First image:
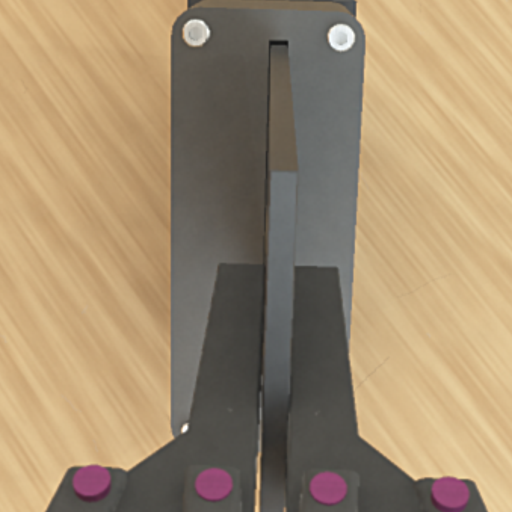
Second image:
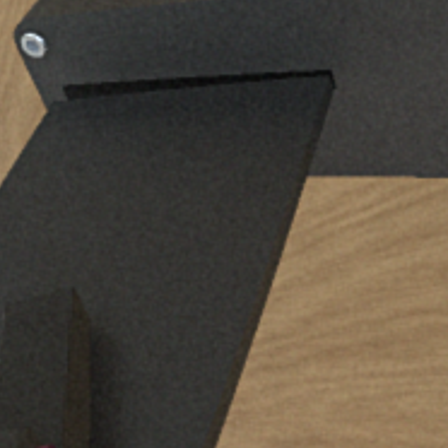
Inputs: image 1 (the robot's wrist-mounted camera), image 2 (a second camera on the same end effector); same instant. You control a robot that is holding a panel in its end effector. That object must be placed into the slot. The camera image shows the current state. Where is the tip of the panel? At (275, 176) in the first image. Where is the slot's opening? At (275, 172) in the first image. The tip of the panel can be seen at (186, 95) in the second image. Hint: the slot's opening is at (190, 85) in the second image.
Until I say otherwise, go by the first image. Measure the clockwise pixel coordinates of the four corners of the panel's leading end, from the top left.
(270, 45), (287, 45), (279, 297), (263, 297)

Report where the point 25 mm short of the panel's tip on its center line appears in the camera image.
(275, 213)

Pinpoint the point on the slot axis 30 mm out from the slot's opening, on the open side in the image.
(272, 206)

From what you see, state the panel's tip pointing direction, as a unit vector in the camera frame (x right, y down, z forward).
[-0.01, -0.34, 0.94]

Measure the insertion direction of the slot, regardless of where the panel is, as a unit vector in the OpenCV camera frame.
[0.01, -0.27, 0.96]

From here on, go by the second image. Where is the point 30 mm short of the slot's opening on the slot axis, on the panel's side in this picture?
(133, 186)

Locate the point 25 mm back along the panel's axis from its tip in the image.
(145, 177)

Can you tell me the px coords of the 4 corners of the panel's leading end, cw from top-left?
(52, 101), (329, 74), (334, 91), (59, 115)

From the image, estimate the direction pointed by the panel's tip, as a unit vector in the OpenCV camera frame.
[0.36, -0.70, 0.62]

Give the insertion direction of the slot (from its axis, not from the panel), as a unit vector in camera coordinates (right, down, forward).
[0.42, -0.71, 0.57]

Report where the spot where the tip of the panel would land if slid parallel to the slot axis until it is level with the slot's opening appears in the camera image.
(191, 85)

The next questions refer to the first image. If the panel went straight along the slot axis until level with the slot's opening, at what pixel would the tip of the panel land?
(275, 173)

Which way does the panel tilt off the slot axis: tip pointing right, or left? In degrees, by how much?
left, 0.9°

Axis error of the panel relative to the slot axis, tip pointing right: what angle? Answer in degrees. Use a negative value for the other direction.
-0.9

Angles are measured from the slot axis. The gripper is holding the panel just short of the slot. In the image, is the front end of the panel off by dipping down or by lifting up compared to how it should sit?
up

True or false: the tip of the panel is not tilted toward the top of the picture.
False

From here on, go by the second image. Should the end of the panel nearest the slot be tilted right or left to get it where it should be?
right

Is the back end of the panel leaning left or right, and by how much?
Right, 2.4°
